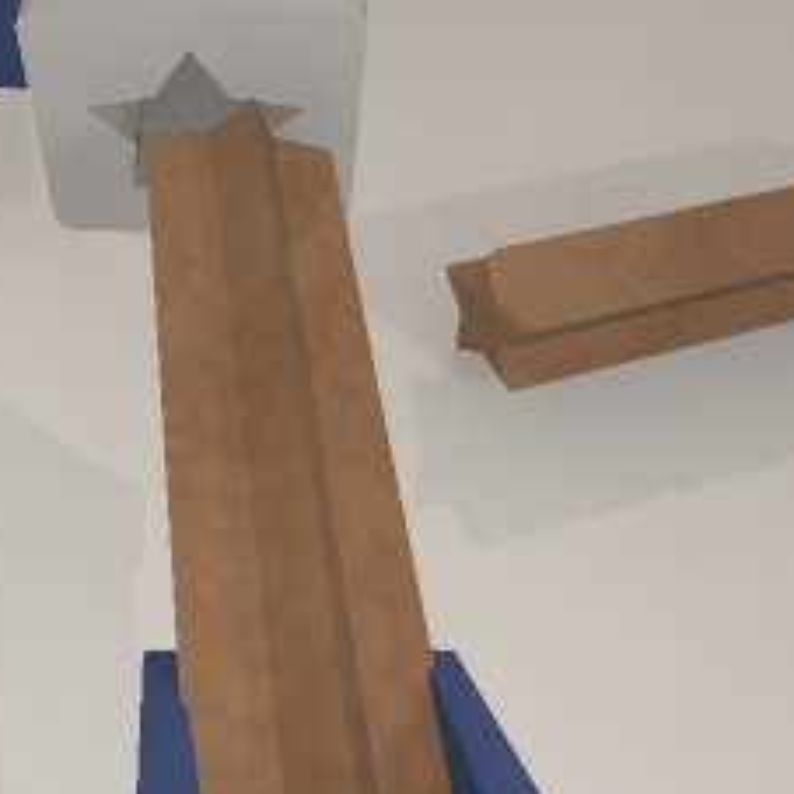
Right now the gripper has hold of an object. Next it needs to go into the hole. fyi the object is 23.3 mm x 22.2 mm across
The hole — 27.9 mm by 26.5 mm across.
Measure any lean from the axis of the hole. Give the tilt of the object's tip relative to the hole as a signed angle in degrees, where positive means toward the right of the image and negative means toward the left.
-7°

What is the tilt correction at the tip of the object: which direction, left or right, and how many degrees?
Right, 7°

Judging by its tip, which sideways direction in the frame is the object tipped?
Left

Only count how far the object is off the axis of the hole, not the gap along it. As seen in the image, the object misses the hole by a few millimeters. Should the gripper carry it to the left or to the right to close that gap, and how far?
To the left, 4.9 mm

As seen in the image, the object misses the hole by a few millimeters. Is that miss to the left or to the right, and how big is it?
To the right, 4.9 mm

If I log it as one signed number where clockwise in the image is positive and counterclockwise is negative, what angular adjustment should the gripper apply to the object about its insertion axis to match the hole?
-13°
